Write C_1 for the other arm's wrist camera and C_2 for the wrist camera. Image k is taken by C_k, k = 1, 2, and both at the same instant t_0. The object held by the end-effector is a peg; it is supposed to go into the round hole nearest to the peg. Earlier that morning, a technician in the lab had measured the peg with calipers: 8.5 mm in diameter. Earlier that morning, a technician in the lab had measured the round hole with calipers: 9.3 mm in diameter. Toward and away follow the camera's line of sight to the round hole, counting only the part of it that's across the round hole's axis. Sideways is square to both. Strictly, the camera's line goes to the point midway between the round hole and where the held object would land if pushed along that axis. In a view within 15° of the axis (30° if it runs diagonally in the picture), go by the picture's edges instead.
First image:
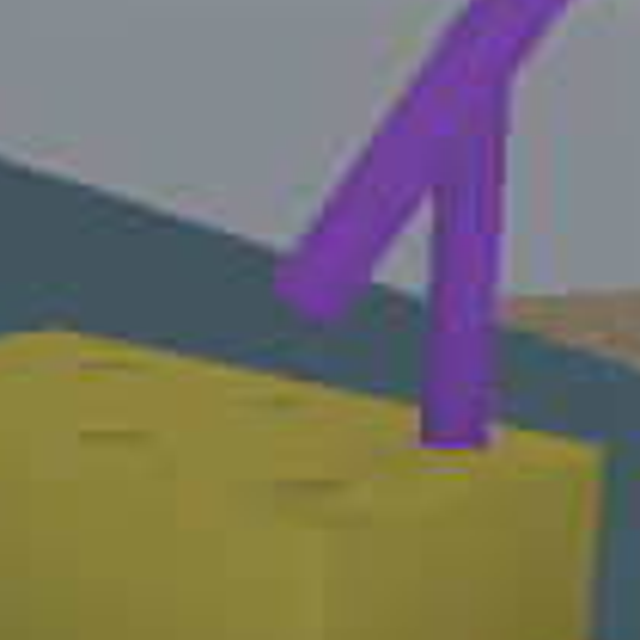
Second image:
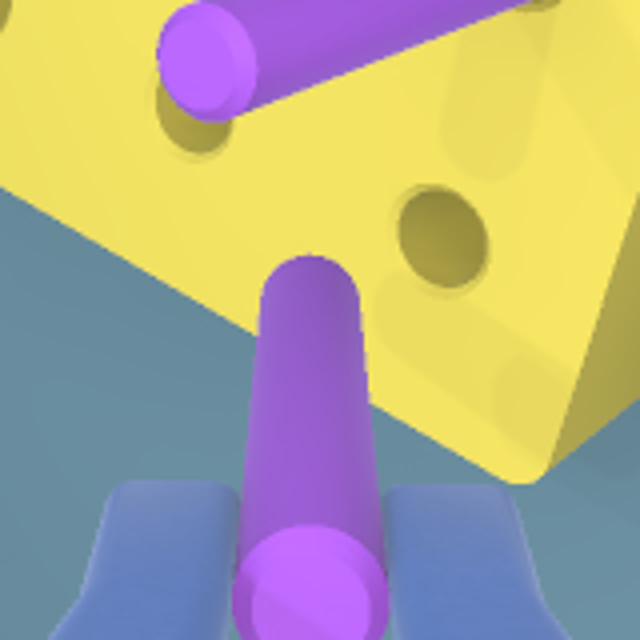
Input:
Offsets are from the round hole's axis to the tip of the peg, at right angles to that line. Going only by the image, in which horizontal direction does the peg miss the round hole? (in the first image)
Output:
Leftward
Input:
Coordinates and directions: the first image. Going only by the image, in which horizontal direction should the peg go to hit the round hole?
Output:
Rightward
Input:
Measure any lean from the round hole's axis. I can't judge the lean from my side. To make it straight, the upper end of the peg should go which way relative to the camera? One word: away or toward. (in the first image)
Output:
away
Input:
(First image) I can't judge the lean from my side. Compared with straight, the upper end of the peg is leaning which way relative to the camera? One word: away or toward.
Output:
toward
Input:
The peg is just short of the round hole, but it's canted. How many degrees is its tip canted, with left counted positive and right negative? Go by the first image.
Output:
+32°
